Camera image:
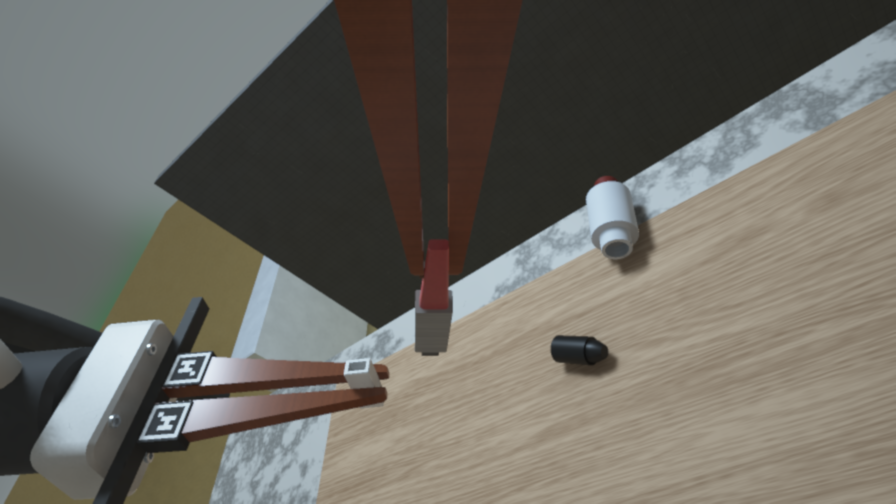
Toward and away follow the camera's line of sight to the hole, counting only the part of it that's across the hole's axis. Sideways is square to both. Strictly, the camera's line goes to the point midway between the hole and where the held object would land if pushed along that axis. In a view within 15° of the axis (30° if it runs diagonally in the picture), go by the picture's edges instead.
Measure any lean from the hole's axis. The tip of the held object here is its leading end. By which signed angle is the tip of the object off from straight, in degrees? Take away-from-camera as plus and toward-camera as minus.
+22°
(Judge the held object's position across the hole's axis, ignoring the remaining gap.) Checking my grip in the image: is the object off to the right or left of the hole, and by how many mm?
Right, 27 mm
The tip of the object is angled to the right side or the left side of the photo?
It is angled to the left side.
